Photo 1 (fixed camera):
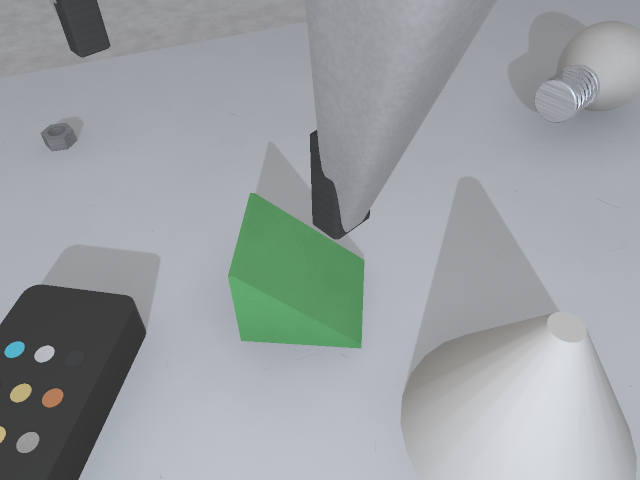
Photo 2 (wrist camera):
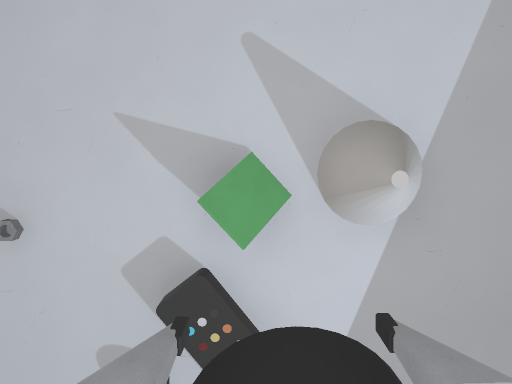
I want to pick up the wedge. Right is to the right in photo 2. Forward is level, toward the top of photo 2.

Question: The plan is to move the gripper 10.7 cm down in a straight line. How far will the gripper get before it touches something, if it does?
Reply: All the way
